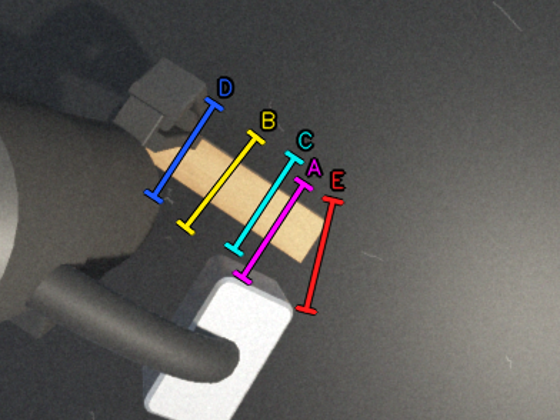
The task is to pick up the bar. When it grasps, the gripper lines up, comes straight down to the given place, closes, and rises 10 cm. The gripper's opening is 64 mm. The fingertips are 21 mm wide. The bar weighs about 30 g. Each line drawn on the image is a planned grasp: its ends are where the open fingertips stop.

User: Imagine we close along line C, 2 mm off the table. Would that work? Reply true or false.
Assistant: true
